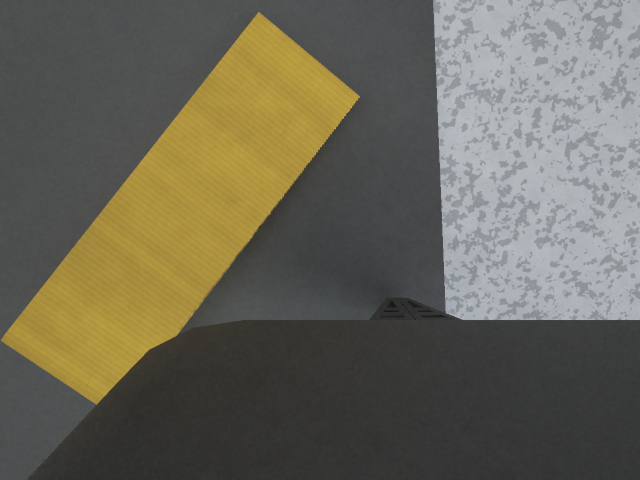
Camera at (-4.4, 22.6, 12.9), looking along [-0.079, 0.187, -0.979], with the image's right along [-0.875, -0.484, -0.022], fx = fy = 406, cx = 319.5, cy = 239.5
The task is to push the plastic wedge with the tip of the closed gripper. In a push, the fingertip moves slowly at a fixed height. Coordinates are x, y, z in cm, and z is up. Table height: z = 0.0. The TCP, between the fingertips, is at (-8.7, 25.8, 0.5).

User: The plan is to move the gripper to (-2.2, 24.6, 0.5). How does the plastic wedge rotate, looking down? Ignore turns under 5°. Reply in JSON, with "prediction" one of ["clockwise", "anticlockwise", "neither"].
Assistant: {"prediction": "anticlockwise"}
